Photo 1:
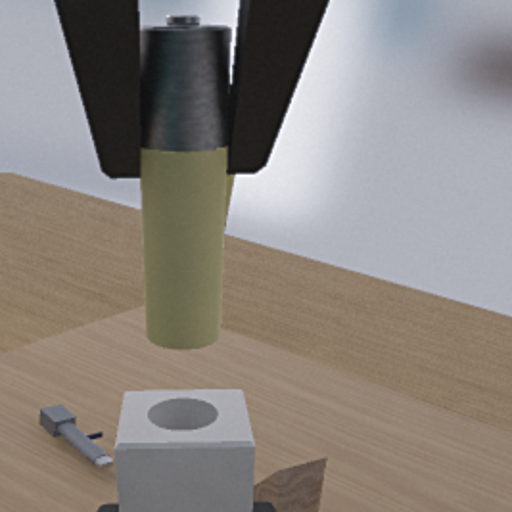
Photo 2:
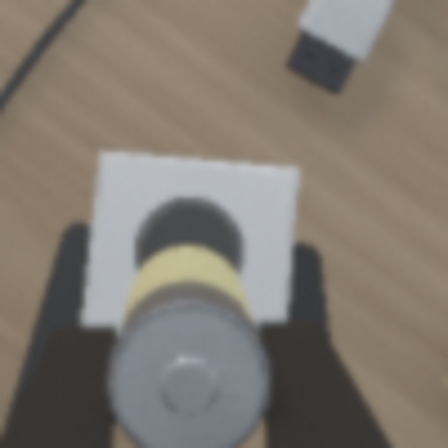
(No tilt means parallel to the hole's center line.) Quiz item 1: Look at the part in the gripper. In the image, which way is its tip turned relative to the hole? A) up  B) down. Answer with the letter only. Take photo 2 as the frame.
A
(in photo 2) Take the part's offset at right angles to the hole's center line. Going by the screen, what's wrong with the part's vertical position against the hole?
It's low
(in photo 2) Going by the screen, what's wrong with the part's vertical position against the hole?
It's low
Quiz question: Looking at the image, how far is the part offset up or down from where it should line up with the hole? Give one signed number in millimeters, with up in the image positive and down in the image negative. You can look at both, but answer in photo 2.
-6.5 mm
